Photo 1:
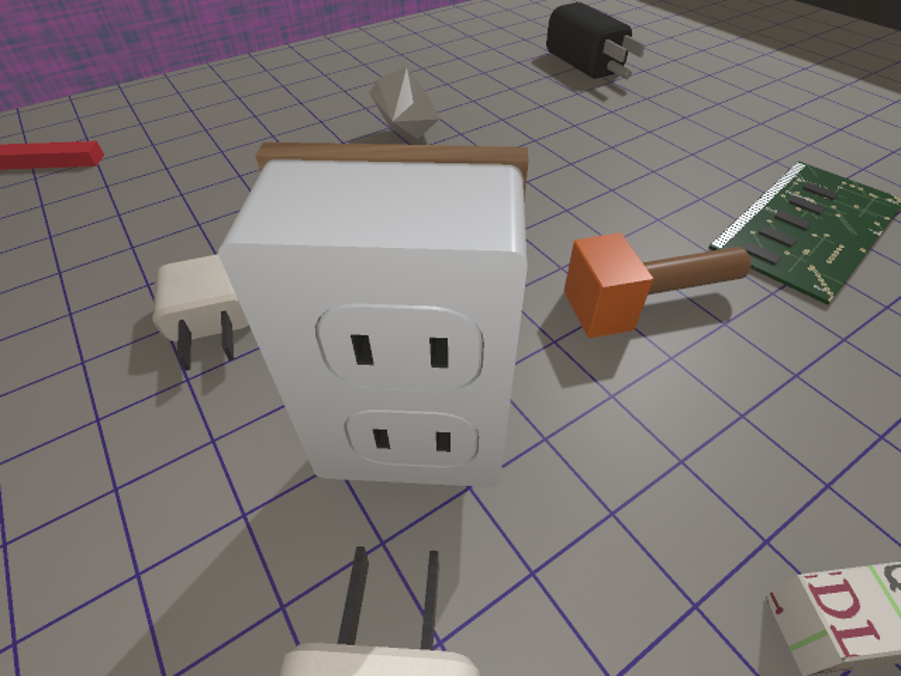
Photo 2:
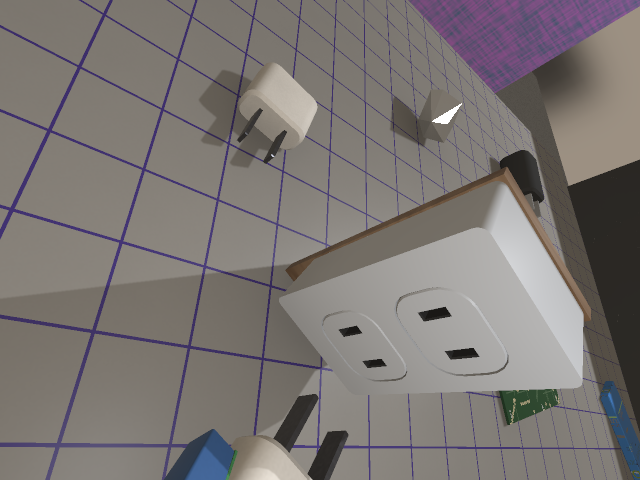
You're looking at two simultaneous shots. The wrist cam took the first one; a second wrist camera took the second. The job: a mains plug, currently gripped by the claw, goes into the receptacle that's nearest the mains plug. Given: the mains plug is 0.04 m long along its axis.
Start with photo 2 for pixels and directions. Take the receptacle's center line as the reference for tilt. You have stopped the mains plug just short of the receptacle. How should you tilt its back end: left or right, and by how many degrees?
Left, 3°

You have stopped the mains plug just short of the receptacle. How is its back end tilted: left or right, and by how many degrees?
Right, 3°

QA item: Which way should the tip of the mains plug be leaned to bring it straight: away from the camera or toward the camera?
The tip should be leaned 4° toward the camera.
